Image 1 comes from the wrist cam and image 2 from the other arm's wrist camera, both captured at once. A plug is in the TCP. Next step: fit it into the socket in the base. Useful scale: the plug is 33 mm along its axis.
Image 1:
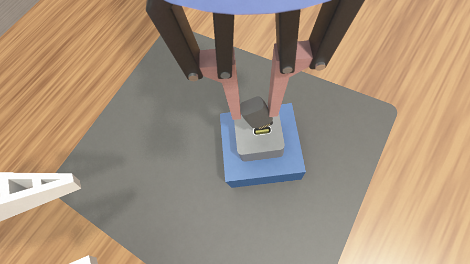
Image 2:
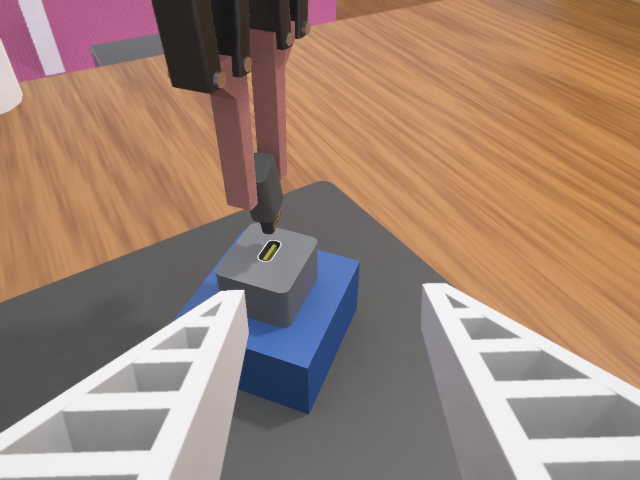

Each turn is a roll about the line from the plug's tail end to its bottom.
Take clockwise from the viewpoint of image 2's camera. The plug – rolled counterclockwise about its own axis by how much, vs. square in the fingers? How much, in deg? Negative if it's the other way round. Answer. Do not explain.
10
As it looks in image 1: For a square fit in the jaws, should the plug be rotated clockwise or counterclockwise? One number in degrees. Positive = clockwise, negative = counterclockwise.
10
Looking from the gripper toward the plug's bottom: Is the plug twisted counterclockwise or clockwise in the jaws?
Counterclockwise
